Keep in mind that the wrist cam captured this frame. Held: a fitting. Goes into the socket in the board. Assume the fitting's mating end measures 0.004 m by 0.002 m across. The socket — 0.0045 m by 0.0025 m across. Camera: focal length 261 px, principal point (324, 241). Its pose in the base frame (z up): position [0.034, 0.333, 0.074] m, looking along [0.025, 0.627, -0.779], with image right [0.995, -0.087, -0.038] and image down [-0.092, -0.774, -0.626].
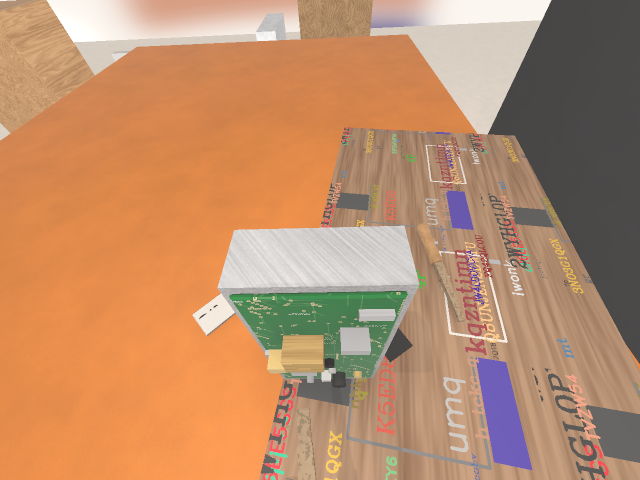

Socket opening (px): (303, 368)
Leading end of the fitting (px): (303, 408)
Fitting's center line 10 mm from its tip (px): (305, 448)
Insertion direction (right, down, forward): [0.00, -0.78, 0.63]
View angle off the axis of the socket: 77 degrees
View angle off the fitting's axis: 83 degrees
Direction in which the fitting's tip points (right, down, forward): [-0.12, -0.77, 0.63]
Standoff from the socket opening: 13.0 mm
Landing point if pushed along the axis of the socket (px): (304, 364)
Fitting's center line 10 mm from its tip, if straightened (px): (301, 449)
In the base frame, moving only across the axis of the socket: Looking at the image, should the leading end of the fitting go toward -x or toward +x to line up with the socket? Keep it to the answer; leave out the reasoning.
-x
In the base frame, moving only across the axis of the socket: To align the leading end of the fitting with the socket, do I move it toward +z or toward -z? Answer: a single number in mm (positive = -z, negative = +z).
5.2
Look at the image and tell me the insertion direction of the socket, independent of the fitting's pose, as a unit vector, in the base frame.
[0.09, 1.00, 0.00]
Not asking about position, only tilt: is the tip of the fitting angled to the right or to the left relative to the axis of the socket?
Left
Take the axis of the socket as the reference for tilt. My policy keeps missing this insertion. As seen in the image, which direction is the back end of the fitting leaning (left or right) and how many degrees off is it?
Right, 7 degrees
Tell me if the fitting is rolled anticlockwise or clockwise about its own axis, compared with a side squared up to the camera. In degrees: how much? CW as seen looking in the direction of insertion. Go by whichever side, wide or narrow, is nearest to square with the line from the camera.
Unclear from this view: somewhere between 18 degrees clockwise and 20 degrees anticlockwise. I'd look again from closer, or from another side.
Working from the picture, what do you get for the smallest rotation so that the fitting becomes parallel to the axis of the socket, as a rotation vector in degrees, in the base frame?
[0, 0, -7]
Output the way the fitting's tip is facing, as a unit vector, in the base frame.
[-0.04, 1.00, 0.00]
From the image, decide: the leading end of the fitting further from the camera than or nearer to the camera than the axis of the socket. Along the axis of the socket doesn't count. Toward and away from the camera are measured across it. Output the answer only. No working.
Nearer
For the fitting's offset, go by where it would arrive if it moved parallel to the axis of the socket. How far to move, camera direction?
5.2 mm away from the camera.
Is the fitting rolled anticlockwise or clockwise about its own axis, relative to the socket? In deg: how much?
Hard to tell from this view: somewhere between 6 degrees clockwise and 32 degrees anticlockwise. I'd look again from closer, or from another side.
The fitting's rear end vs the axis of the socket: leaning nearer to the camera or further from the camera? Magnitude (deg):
Nearer, 1 degree
